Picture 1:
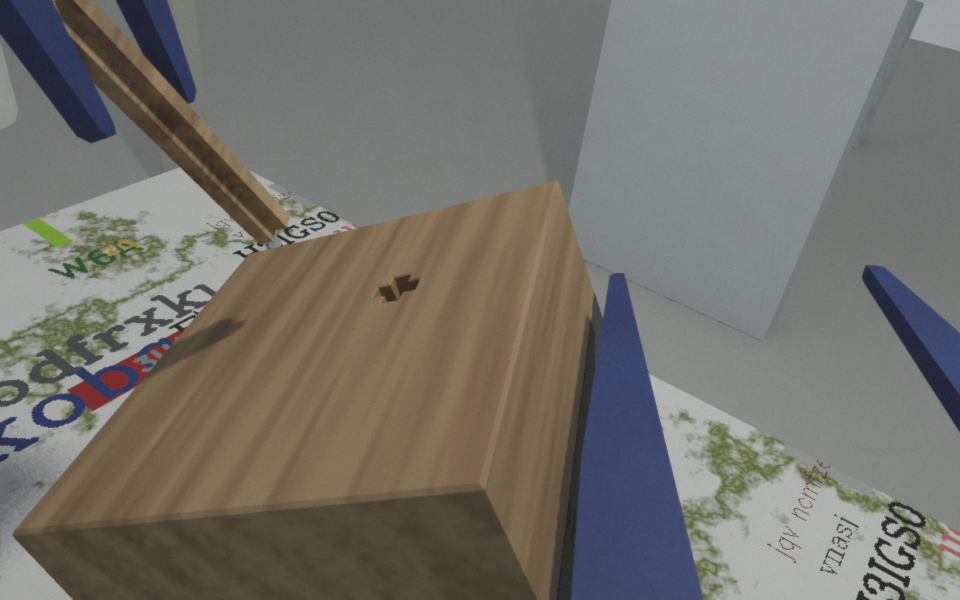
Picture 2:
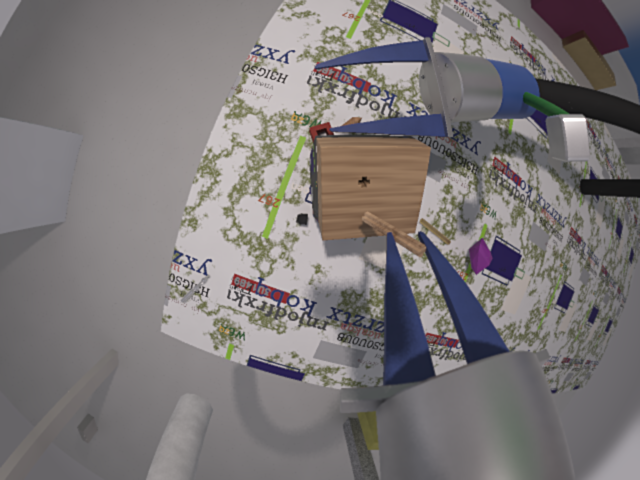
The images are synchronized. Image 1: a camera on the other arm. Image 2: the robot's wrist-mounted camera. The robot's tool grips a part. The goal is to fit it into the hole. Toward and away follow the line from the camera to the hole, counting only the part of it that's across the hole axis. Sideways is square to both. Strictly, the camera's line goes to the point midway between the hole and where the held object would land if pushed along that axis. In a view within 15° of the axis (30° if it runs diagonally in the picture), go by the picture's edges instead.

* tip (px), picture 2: [366, 216]
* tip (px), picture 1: [269, 225]

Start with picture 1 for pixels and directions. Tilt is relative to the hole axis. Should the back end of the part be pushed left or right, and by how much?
Right, 11°

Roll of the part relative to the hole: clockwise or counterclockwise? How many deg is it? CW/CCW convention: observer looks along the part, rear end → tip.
counterclockwise, 2°
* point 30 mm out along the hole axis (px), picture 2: [374, 198]
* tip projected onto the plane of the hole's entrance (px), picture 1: [310, 300]
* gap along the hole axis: 19.7 mm
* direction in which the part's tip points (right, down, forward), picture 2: [-0.53, -0.45, 0.72]
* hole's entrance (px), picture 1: [395, 287]

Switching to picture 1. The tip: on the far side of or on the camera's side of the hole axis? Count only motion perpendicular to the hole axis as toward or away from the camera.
far side

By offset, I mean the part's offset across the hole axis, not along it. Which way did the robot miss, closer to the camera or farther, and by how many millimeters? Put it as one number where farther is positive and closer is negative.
+13.7 mm
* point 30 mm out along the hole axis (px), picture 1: [336, 161]
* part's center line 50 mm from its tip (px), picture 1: [96, 46]

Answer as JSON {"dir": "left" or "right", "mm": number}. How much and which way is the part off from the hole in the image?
{"dir": "left", "mm": 17.7}

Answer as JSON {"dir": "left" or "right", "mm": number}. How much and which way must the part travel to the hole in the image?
{"dir": "right", "mm": 17.7}

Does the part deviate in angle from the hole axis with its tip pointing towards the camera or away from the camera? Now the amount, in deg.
away, 24°

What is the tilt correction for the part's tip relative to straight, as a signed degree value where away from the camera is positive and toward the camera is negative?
-24°
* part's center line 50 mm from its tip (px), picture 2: [412, 244]
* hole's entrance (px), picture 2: [364, 182]
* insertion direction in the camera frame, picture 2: [-0.11, -0.58, 0.81]
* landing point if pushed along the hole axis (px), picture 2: [360, 205]

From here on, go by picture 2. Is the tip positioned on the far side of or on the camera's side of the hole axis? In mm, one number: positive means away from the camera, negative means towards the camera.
18.1

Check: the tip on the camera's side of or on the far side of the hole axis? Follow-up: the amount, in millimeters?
far side, 18.1 mm
